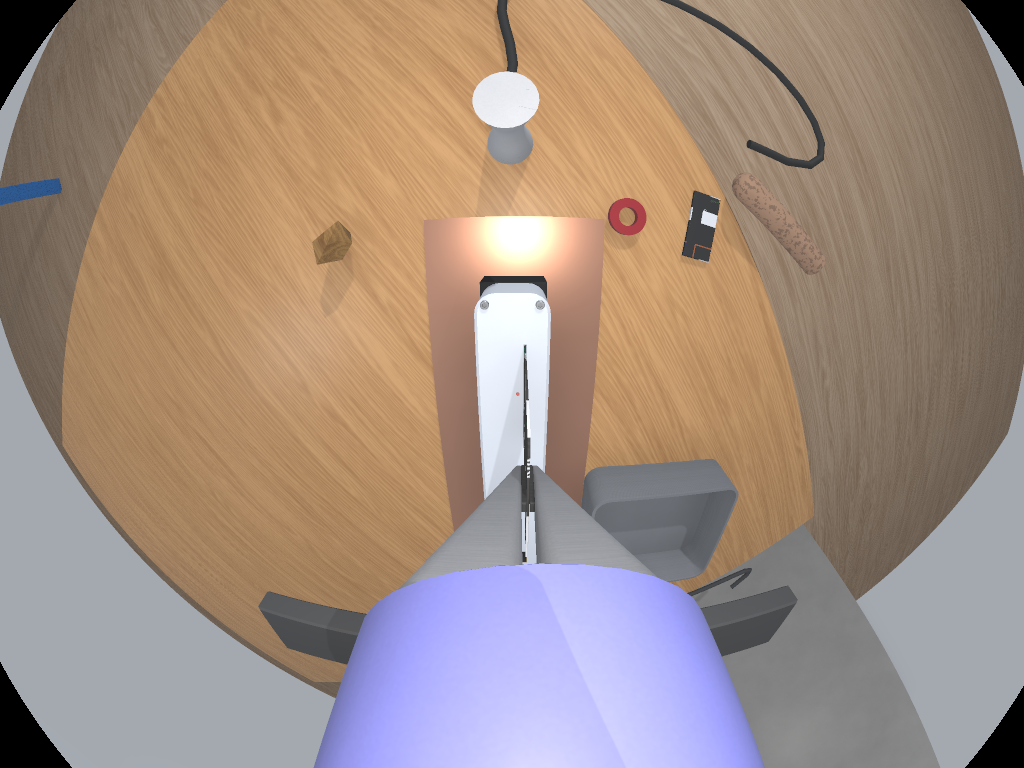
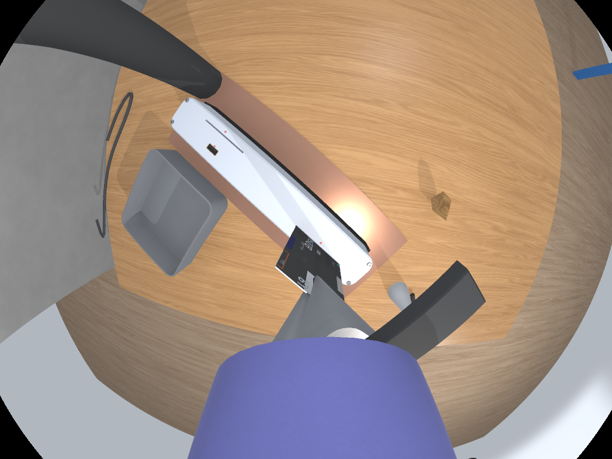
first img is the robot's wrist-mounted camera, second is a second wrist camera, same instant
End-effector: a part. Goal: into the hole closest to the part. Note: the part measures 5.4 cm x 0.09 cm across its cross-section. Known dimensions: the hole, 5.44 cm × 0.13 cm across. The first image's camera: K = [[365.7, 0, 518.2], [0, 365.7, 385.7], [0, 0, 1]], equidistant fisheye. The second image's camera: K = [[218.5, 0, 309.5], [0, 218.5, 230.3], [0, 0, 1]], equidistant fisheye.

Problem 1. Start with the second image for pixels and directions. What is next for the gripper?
It's lined up and straight, so slide it straight in.
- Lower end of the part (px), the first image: (524, 393)
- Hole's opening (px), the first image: (524, 393)
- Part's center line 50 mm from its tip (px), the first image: (526, 446)
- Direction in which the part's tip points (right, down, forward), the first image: [0.00, -0.41, 0.91]
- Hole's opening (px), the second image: (318, 245)
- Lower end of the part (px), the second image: (318, 245)
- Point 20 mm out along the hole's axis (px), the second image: (317, 253)
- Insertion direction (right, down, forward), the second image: [0.07, -0.27, 0.96]
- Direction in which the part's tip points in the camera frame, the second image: [0.07, -0.27, 0.96]
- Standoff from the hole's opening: 0.2 mm
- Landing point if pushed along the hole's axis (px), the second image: (318, 245)
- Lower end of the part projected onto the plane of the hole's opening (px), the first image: (524, 393)
